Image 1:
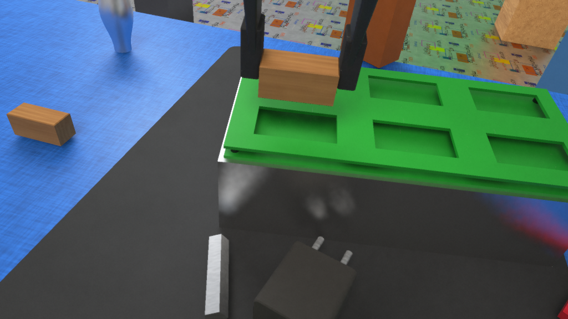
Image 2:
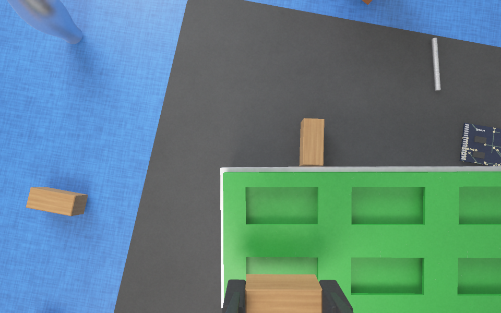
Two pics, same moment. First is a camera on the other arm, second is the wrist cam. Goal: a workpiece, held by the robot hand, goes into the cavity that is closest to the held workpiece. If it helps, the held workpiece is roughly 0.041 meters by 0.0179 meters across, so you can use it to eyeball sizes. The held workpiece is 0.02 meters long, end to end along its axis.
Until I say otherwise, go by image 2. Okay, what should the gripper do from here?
It's lined up and straight, so slide it straight in.
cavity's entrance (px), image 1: (296, 124)
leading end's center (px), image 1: (296, 92)
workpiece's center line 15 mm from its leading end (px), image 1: (299, 70)
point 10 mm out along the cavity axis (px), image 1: (298, 111)
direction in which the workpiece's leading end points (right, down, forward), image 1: [-0.08, 0.68, 0.72]
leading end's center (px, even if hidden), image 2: (280, 288)
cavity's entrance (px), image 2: (281, 275)
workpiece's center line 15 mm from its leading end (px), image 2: (282, 301)
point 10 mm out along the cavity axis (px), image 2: (283, 282)
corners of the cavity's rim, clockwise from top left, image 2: (245, 257), (318, 257), (318, 294), (246, 294)
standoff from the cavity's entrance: 21.7 mm
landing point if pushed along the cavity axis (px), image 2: (278, 273)
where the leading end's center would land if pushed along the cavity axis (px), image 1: (292, 121)
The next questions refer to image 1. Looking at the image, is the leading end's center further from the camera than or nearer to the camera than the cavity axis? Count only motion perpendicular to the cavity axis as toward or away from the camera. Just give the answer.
further
